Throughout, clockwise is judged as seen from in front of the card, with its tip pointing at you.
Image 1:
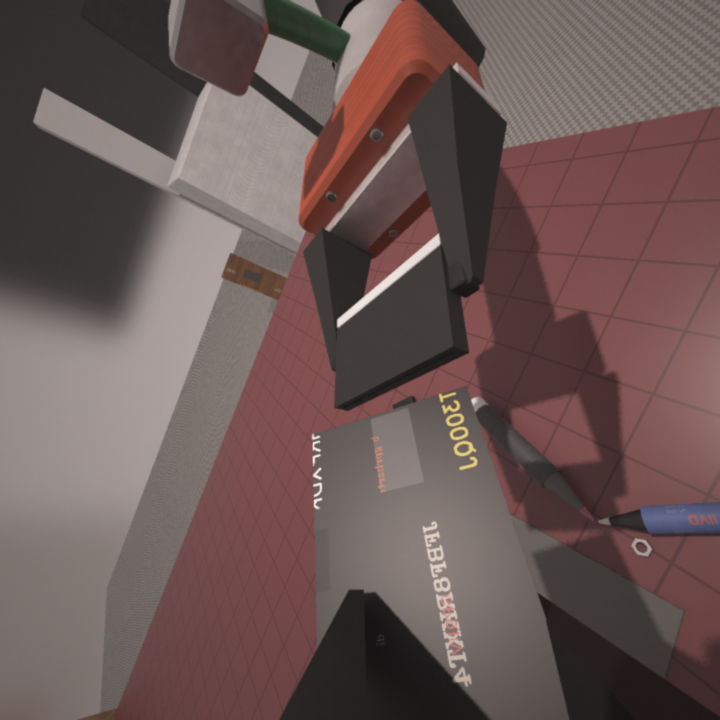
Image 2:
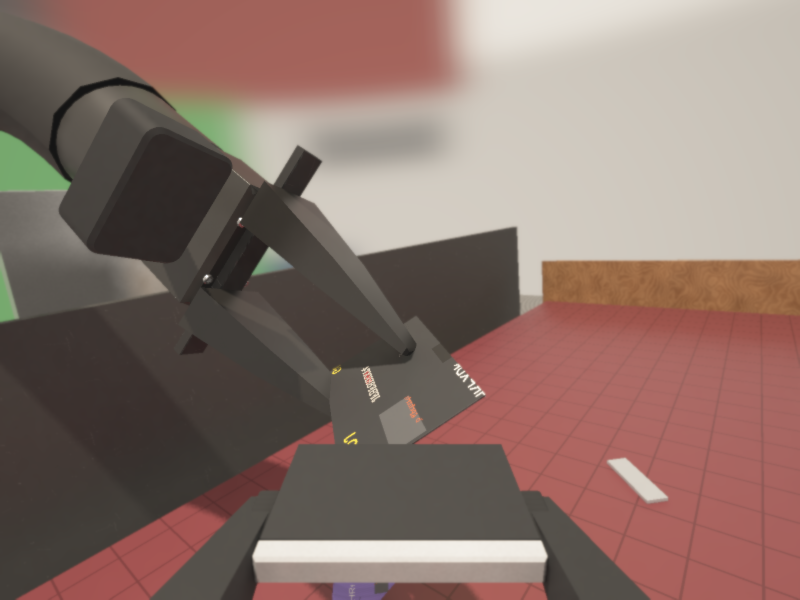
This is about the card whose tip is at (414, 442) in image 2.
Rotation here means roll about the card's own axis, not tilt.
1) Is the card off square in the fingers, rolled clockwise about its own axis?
Yes
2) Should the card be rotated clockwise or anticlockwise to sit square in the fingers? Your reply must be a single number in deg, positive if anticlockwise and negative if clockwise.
25
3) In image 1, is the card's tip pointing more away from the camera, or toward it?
Away
